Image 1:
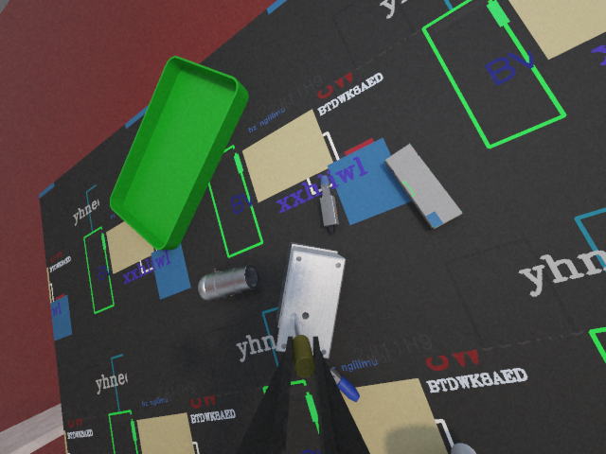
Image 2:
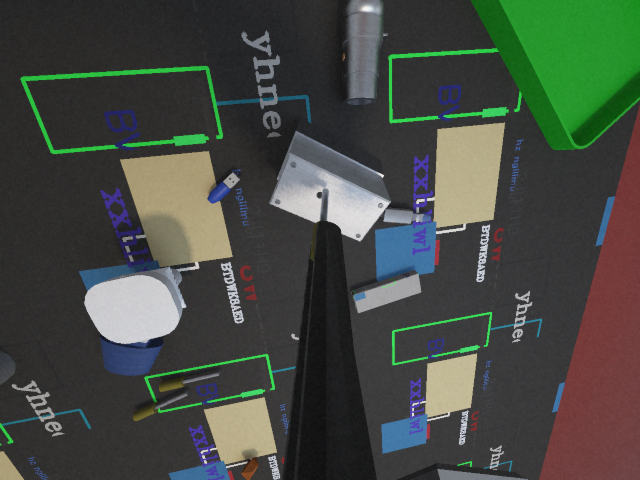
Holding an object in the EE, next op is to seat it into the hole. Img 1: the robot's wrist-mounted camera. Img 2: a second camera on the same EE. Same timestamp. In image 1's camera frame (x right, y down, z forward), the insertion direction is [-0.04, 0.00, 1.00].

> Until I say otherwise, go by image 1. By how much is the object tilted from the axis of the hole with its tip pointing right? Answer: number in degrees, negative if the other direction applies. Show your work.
Tip at [295, 317]
50 mm back along its center line: [302, 354]
If it were straight, that would be at [296, 354]
The difference has a component of 6.7 px right
At about 1.92 px/mm, that's 6.7 / 1.92 = 3.5 mm
Its back end leans asin(3.5 / 50) = 4° that way, so its tip points left
Final answer: -4
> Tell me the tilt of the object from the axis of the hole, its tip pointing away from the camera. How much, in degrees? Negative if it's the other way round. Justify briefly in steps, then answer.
If it were straight, the object would be seen about 22° from end-on
It's seen about 22° from end-on
Its back end leans 22 - 22 = 0°
Final answer: 0
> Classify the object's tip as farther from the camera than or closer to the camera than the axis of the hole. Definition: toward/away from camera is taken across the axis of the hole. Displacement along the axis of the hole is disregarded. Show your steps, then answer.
Image 1: tip at [295, 317], hole at [305, 315]
Image 2: tip at [325, 191], hole at [320, 195]
Let g be the gap along the axis, d the offset away from image 1's camera, and s the offset to the right in image 1
s ≈ -7.5 mm
In image 1 it looks -0.1 mm out along the axis: 0.37 g + 0.93 d + 0.05 s = -0.1
In image 2 it looks -2.9 mm out along the axis: 0.47 g - 0.12 d + 0.87 s = -2.9
Solving: g = 7.1 mm, d = -2.5 mm
Final answer: Closer
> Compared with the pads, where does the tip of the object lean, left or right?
Left
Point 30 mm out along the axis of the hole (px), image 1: [307, 334]
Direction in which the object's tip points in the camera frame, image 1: [-0.11, 0.00, 0.99]
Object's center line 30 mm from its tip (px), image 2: [323, 218]
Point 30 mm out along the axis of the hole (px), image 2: [318, 218]
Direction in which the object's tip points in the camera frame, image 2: [0.06, -0.67, 0.74]
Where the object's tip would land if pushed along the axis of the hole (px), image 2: [325, 186]
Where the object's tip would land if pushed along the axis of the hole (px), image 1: [295, 313]
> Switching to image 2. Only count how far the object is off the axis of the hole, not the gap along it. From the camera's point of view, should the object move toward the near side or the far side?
Toward the far side.
